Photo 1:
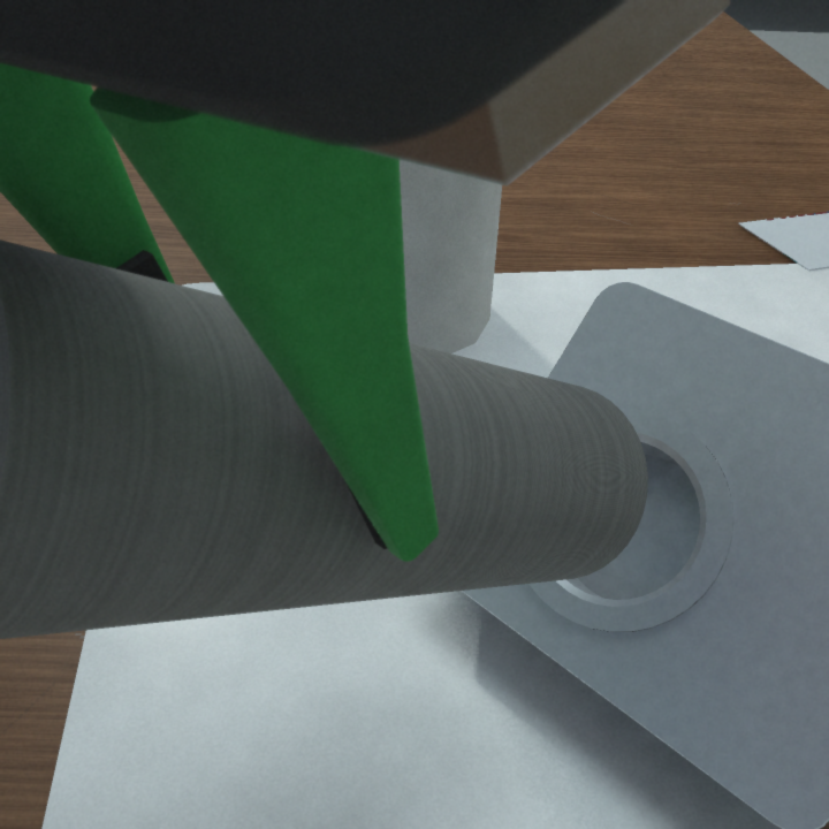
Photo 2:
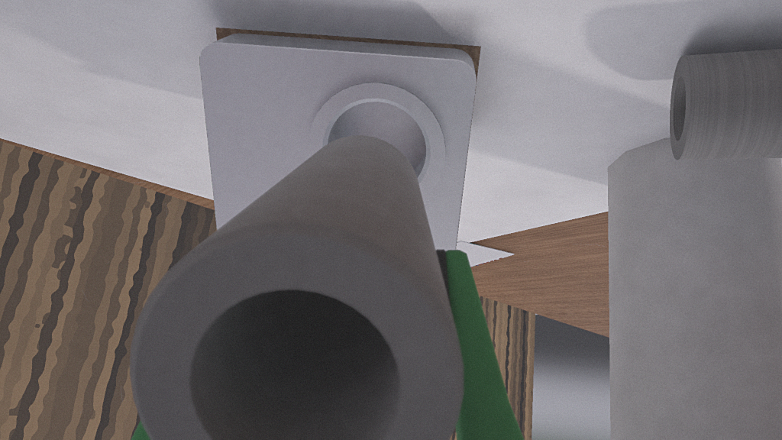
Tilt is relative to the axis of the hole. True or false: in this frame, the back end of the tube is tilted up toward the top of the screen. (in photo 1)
False
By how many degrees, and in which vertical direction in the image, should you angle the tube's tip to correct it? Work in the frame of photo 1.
8.4° down
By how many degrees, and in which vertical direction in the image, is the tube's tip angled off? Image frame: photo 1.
8.4° up
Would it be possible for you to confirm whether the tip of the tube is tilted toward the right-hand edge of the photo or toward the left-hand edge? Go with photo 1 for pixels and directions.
It is tilted toward the right-hand edge.
